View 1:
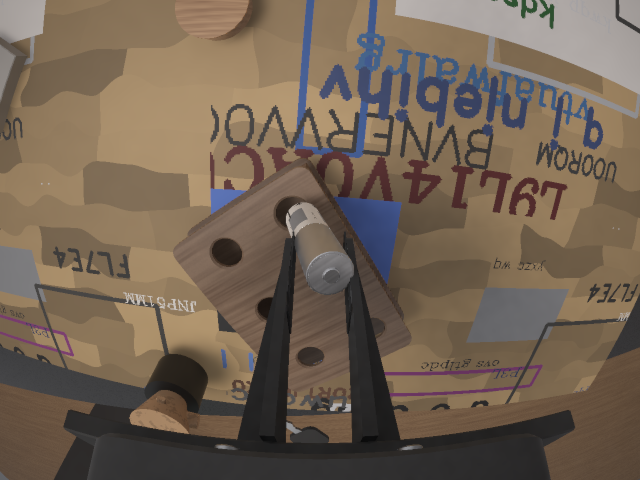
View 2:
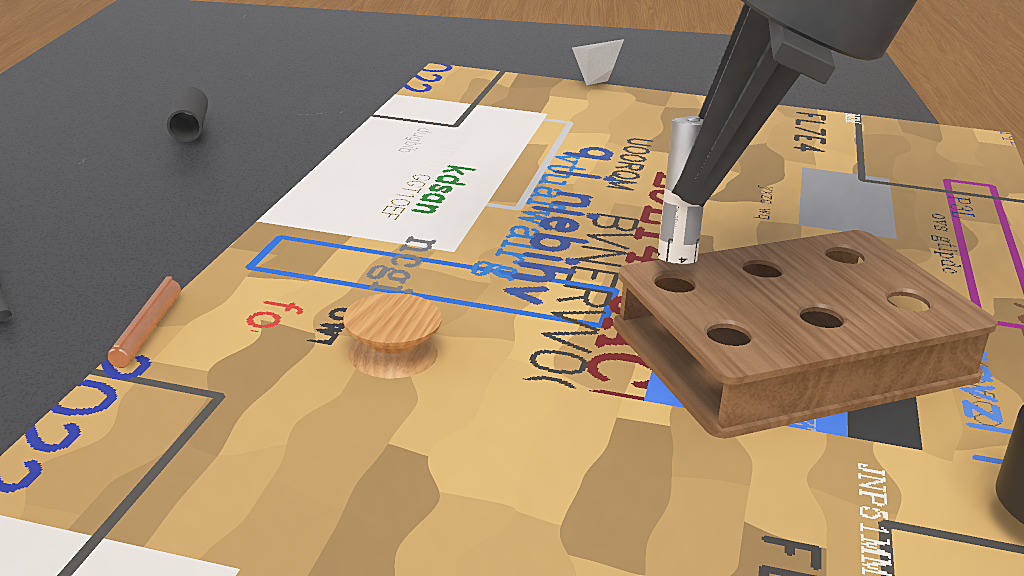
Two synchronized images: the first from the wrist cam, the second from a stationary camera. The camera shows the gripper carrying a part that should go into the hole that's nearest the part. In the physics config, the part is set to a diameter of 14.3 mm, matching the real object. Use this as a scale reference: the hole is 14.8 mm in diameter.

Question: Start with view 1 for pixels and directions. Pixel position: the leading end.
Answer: (302,218)

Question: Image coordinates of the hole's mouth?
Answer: (292,214)

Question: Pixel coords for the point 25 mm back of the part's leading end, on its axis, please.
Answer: (314,241)

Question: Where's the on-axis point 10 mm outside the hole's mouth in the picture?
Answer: (290,222)

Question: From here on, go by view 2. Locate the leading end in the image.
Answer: (677,258)

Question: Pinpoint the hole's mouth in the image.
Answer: (675,281)

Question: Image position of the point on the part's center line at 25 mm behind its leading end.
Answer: (684,191)

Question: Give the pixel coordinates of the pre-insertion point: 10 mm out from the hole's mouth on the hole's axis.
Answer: (678,256)

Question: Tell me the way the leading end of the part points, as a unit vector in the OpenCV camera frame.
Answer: [-0.06, 0.95, 0.30]

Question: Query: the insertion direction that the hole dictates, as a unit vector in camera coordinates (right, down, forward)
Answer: [-0.04, 0.87, 0.49]

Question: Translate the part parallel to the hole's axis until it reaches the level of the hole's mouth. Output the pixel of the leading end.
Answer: (675,274)

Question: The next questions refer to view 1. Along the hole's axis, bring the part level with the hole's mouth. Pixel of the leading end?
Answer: (303,213)

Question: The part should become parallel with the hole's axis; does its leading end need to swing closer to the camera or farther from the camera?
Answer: Closer

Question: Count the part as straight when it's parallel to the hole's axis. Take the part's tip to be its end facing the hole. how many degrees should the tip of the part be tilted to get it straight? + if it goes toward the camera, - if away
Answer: +3°

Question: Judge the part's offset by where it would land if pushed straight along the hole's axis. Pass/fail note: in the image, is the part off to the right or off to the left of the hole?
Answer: Off to the right

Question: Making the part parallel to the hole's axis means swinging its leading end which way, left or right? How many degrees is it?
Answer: 11° right

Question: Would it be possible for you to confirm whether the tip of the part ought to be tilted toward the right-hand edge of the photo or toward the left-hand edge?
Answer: It ought to be tilted toward the right-hand edge.

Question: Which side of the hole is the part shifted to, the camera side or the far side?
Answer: The camera side, 1.1 mm.

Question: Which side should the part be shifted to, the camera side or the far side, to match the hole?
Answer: The far side, 1.1 mm.

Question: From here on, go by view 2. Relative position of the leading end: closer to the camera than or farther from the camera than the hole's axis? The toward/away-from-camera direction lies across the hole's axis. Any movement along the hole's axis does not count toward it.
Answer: Farther

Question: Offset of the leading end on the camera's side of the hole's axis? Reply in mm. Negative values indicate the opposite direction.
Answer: -4.8

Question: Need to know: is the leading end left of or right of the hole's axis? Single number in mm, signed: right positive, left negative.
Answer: -0.3
